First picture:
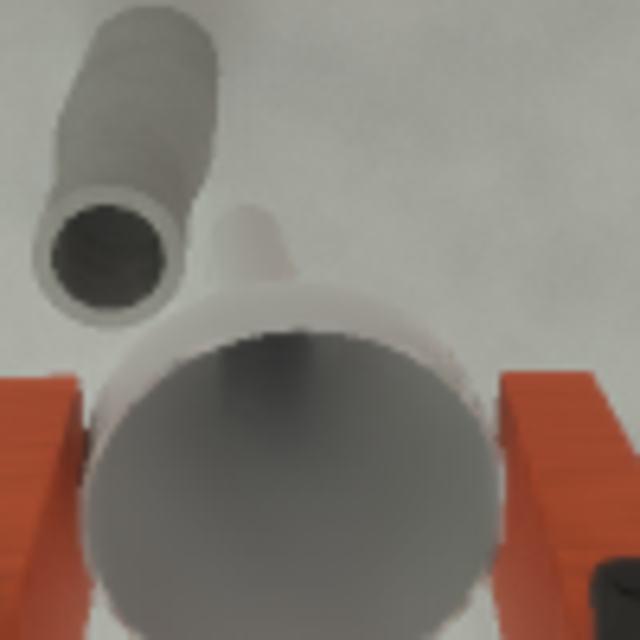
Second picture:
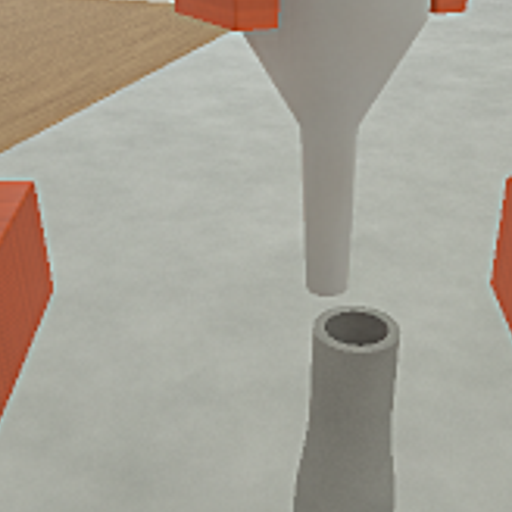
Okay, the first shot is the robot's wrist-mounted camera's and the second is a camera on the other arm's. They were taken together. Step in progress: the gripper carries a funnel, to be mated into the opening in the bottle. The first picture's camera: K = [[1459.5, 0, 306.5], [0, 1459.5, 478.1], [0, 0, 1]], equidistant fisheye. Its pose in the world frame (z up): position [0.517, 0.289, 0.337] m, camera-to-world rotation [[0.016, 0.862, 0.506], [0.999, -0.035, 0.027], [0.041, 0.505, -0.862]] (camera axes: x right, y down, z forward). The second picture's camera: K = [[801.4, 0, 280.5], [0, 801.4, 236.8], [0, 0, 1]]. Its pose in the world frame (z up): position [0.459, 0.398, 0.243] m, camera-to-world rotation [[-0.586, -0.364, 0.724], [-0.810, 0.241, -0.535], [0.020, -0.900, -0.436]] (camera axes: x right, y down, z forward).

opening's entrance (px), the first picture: (108, 258)
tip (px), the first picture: (246, 240)
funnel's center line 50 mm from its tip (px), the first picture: (274, 399)
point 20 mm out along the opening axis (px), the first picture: (97, 309)
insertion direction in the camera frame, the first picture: [-0.04, -0.51, 0.86]
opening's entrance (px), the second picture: (356, 327)
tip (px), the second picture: (327, 285)
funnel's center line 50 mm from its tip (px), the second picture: (329, 86)
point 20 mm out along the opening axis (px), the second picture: (361, 265)
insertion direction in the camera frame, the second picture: [-0.02, 0.90, 0.44]
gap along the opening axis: 26.7 mm
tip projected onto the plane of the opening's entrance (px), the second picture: (322, 375)
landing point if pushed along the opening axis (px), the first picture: (245, 179)
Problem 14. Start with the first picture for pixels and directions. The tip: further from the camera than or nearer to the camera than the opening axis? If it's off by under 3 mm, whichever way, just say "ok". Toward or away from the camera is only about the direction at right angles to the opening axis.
nearer
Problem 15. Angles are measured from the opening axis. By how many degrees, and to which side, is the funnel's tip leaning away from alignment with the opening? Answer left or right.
3 degrees, left
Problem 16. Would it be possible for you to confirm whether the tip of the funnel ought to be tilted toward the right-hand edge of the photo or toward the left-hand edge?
It ought to be tilted toward the right-hand edge.
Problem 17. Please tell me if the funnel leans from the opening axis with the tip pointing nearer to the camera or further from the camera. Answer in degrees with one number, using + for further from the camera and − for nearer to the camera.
1
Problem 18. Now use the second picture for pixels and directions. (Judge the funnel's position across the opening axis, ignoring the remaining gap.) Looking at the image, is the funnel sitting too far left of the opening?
Yes
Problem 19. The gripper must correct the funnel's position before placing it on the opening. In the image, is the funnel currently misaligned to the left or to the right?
To the left
